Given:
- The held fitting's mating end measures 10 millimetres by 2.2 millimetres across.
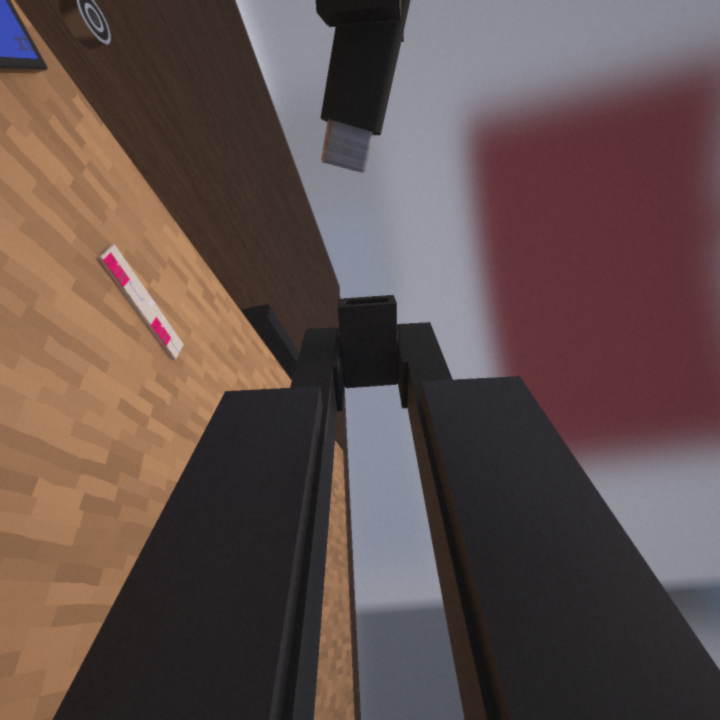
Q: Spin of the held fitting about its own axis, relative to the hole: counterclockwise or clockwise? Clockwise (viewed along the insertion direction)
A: counterclockwise

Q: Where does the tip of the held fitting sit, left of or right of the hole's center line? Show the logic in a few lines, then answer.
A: Tip at (343, 167), hole at (366, 300)
Gap along the axis ≈ 31.0 mm
Pushed straight in, it lands at (352, 301)
Its miss has a component of 13.8 px left
Scale that way ≈ 3.89 px/mm
Offset = 13.8 / 3.89 = 3.5 mm
Final answer: left

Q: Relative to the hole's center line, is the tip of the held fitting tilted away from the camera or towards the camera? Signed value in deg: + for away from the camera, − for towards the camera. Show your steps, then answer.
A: If it were straight, the held fitting would be seen about 89° from end-on
It's seen about 93° from end-on
Its tail end leans 93 - 89 = 4° away from the camera, so its tip points towards the camera
Final answer: -4

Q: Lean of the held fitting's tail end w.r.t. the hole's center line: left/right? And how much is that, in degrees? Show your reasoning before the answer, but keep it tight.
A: Tip at (343, 167)
20 mm back along its center line: (363, 59)
If it were straight, that would be at (334, 54)
The difference has a component of 28.7 px right
At about 5.02 px/mm, that's 28.7 / 5.02 = 5.7 mm
Its tail end leans asin(5.7 / 20) = 17° that way, so its tip points left
Final answer: 17° right
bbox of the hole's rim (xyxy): [344, 297, 388, 304]
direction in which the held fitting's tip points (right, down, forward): [-0.23, 0.90, 0.38]
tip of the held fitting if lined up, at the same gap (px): (359, 166)
